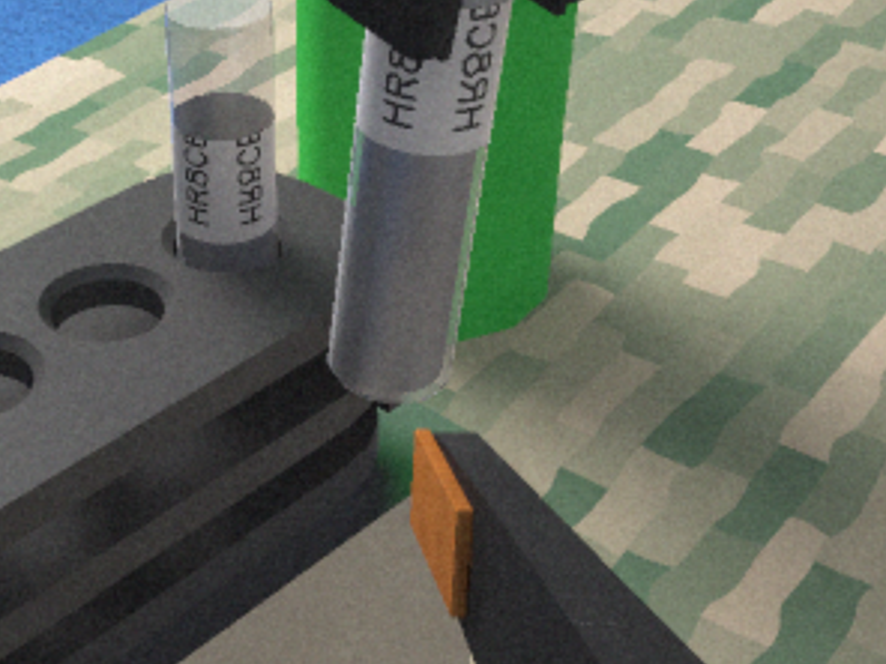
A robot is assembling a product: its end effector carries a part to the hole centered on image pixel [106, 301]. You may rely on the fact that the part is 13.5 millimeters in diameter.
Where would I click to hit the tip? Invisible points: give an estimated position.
(387, 371)
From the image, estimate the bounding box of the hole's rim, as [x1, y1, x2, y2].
[49, 269, 163, 334]
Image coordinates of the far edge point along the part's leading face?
(382, 341)
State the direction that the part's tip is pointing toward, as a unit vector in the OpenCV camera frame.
[-0.02, 0.87, 0.48]
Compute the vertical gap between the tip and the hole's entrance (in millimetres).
5 mm
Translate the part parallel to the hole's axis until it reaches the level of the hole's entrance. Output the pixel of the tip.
(386, 409)
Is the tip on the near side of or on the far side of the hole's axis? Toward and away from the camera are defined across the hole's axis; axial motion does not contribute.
Near side
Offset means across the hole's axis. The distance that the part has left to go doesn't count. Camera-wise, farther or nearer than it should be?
Nearer
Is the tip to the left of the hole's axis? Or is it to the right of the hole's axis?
Right
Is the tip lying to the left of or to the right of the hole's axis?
Right
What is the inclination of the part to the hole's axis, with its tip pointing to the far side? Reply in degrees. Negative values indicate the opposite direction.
-2
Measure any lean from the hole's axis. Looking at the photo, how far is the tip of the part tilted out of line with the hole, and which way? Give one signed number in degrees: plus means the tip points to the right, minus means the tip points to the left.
-5°
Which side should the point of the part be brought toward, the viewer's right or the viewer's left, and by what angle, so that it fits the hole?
The viewer's right, 5°
